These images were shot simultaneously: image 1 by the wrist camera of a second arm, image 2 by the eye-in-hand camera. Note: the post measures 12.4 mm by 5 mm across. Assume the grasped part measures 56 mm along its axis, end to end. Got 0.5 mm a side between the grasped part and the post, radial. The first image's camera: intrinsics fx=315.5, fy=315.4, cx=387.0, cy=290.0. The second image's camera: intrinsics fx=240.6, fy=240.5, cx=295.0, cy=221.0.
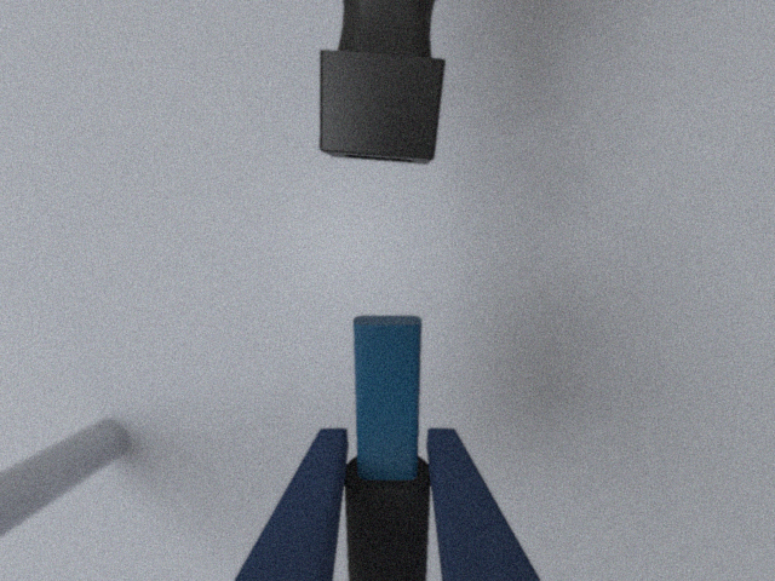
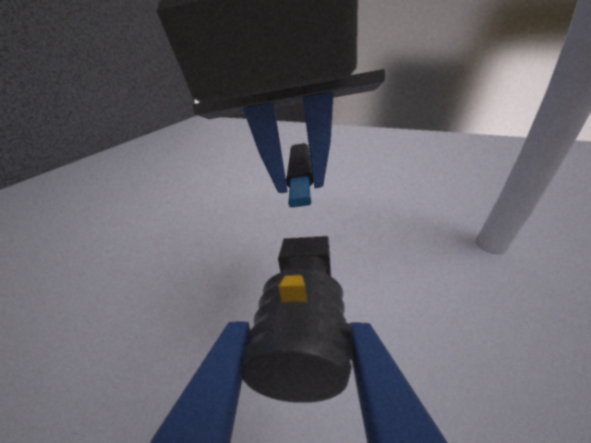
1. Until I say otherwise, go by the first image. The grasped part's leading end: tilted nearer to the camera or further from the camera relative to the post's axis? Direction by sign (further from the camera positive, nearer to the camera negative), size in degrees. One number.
3.9
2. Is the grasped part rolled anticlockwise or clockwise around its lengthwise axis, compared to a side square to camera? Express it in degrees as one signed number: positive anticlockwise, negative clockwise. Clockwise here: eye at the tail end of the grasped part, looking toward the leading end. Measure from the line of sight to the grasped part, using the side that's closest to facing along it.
-3.8
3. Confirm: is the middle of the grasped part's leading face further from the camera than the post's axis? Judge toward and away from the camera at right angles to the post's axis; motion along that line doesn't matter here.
yes
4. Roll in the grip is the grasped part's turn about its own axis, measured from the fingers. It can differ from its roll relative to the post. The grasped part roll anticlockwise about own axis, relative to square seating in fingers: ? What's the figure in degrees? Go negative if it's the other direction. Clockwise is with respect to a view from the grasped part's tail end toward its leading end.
6.7
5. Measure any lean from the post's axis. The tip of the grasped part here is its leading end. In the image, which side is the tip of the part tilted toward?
Left
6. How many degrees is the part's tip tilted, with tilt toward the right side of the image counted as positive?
-4.2°
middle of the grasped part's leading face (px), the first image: (378, 158)
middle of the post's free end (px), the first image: (387, 319)
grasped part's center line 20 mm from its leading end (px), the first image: (386, 31)
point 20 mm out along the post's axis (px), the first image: (387, 206)
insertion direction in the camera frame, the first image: [0.00, 0.97, 0.25]
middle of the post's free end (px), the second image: (299, 202)
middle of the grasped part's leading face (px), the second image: (306, 249)
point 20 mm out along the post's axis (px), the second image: (299, 220)
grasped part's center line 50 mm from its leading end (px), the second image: (296, 353)
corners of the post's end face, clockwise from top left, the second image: (287, 199), (310, 196), (312, 205), (289, 208)
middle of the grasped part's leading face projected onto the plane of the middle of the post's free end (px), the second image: (305, 218)
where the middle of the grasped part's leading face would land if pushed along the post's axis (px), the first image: (379, 304)
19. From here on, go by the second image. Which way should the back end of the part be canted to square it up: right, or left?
It should be canted right.
